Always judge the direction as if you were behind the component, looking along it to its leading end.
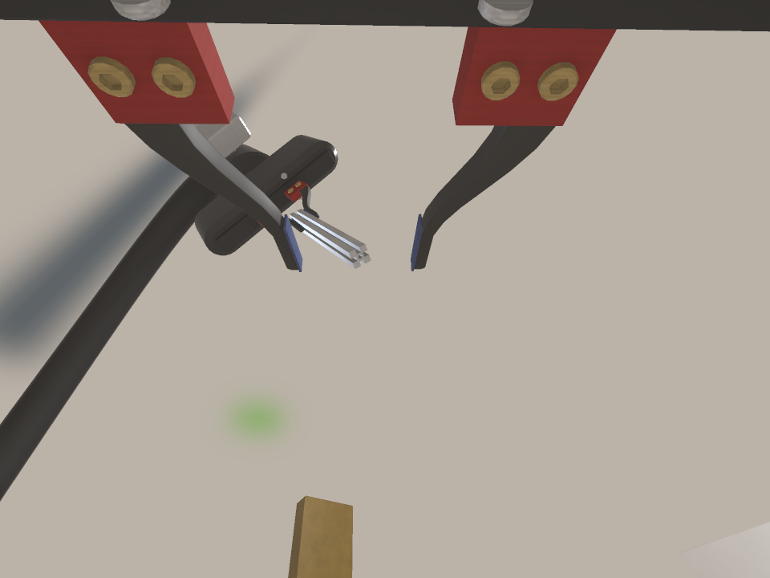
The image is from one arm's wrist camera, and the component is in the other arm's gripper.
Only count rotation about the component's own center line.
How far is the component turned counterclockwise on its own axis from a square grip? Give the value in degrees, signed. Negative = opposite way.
+15
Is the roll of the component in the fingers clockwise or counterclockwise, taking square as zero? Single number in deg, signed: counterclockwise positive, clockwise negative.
+15
